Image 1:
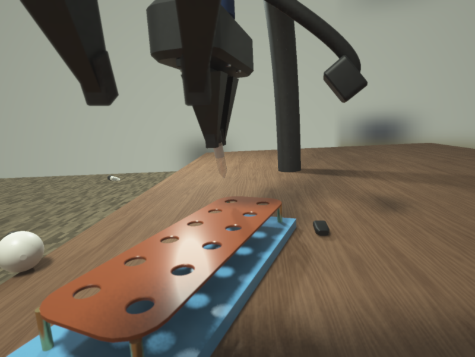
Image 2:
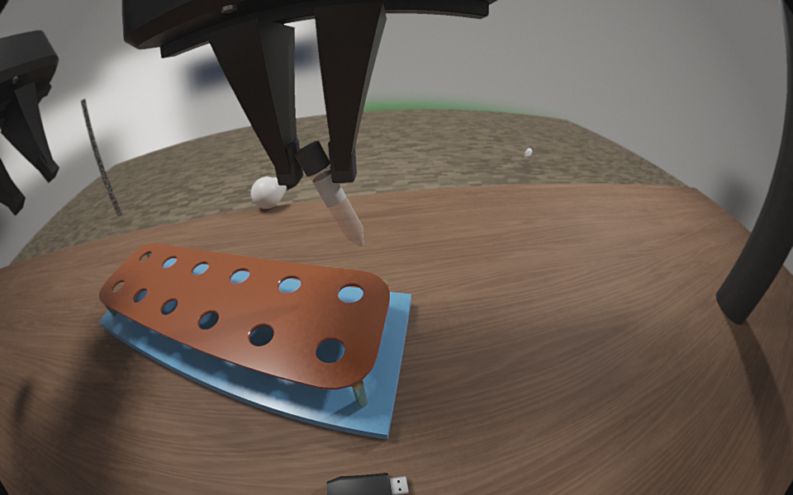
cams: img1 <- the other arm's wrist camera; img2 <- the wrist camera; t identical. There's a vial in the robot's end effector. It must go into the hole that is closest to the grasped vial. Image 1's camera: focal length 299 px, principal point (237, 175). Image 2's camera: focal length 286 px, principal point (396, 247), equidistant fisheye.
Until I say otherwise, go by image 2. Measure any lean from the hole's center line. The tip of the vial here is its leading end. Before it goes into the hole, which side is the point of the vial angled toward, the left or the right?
It's angled toward the right.
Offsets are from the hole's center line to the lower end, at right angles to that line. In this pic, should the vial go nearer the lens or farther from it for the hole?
Nearer
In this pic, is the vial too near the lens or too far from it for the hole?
Too far
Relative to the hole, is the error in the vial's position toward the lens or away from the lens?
Away from the lens
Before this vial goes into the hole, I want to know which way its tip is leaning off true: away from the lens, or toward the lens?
Toward the lens
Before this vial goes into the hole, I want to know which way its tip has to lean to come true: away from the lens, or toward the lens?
Away from the lens
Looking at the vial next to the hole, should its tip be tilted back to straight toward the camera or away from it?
Its tip should be tilted back away from the camera.
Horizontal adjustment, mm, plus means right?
-8.1 mm
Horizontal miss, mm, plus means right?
8.1 mm
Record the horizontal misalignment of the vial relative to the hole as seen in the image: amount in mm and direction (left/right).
8.1 mm right
